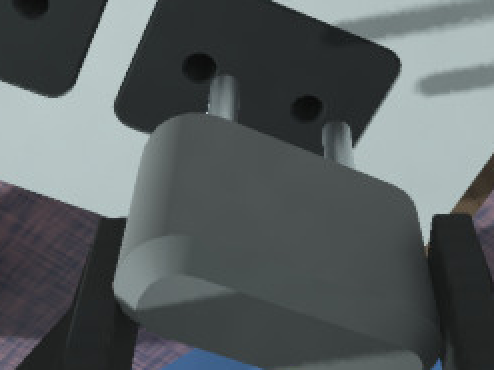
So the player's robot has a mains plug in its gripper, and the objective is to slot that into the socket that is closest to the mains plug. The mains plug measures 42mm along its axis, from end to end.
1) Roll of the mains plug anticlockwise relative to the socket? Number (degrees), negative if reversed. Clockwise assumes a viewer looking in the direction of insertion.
-3
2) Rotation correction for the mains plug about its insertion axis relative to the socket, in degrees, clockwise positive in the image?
-3
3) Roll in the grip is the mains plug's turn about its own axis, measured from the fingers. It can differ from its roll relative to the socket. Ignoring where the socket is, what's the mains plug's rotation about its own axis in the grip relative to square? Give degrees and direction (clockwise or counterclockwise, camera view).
27° clockwise
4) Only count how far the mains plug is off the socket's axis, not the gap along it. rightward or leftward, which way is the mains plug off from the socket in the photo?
rightward
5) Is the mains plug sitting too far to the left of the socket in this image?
No
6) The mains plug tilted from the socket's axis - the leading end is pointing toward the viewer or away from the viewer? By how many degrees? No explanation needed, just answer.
toward, 1 degree
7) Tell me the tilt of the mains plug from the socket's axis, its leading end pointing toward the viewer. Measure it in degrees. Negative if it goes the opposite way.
1
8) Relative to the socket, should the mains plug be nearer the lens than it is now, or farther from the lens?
Farther
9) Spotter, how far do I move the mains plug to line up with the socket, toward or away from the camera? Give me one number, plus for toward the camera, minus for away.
-2.2 mm
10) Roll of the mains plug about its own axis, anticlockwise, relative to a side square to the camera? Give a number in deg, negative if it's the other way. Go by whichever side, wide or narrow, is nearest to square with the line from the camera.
-27
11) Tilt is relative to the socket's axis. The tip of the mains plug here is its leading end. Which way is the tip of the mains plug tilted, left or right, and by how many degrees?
Left, 2 degrees
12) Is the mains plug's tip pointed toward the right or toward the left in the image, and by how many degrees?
Toward the left, 2°
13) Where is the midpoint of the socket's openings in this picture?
(255, 89)
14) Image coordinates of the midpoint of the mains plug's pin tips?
(281, 107)
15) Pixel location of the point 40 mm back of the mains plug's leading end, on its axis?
(283, 326)
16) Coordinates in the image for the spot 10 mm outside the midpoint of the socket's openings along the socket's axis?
(251, 126)
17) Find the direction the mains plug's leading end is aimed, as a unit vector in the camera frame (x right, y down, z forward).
[-0.01, -0.51, 0.86]
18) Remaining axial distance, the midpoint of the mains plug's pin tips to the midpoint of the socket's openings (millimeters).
7.7 mm
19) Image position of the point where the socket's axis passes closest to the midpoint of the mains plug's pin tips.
(252, 117)
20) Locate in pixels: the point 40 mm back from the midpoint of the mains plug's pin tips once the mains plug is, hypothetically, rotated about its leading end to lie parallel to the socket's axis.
(271, 319)
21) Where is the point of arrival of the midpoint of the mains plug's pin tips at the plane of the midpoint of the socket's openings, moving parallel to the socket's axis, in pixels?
(283, 80)
